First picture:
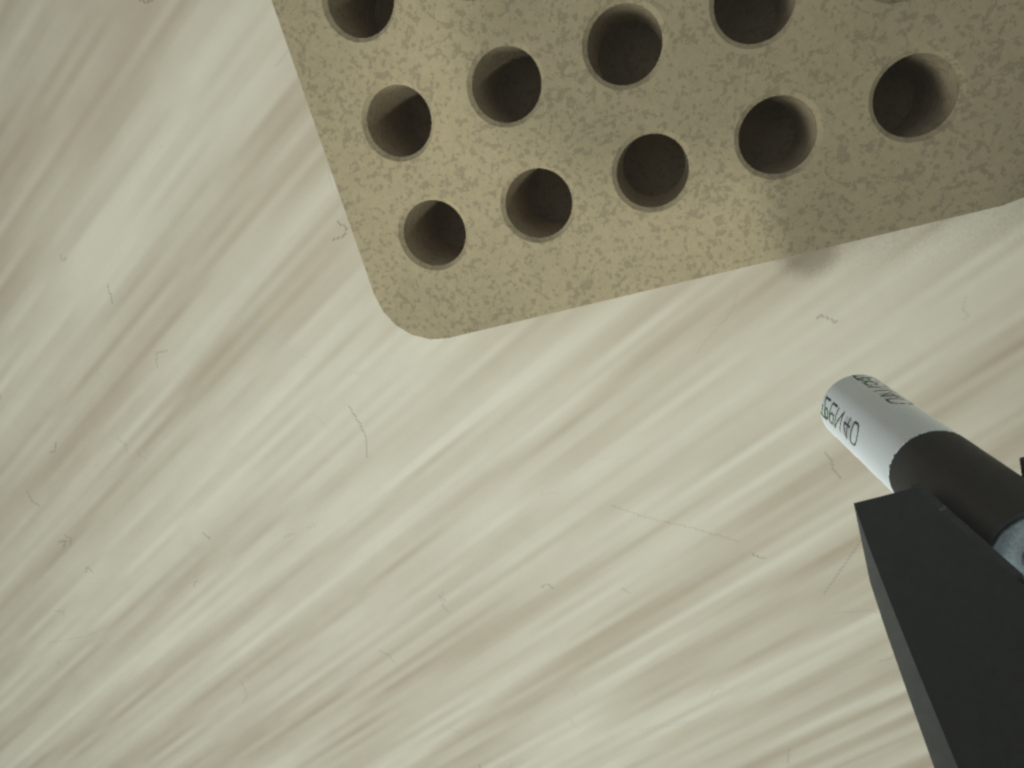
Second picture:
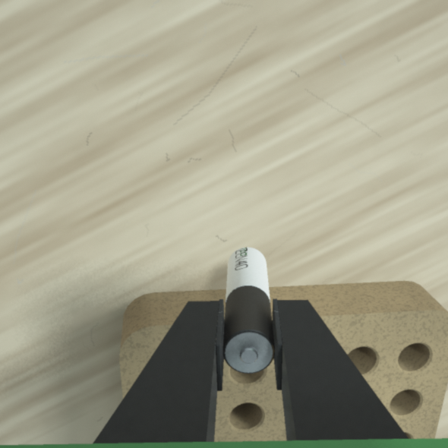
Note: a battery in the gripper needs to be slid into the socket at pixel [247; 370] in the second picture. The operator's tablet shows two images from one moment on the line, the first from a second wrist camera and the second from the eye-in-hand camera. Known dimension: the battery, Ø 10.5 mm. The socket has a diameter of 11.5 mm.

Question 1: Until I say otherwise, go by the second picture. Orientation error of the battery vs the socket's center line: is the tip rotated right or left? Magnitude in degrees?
right, 8°
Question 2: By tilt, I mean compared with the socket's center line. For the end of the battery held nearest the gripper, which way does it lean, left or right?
left
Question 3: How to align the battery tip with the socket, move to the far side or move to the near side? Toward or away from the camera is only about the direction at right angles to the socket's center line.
far side
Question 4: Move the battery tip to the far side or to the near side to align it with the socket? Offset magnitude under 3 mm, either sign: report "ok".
far side
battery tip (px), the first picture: [854, 406]
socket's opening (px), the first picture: [778, 135]
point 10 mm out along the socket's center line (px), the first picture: [788, 136]
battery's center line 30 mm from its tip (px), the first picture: [960, 492]
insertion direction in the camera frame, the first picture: [0.20, -0.34, 0.92]
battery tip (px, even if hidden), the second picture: [247, 264]
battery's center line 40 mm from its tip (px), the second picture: [248, 342]
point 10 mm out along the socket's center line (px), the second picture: [253, 389]
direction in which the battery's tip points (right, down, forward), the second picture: [-0.02, -0.45, 0.89]
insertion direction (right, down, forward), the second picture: [-0.17, -0.44, 0.88]
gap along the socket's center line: 10.1 mm
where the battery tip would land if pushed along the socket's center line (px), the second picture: [241, 250]
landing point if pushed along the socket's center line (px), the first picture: [839, 383]
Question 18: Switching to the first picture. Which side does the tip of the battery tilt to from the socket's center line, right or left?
left
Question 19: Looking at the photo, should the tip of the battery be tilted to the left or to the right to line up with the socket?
To the right.
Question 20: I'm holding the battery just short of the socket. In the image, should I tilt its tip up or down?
Up
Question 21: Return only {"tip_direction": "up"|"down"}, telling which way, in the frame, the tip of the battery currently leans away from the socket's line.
{"tip_direction": "down"}
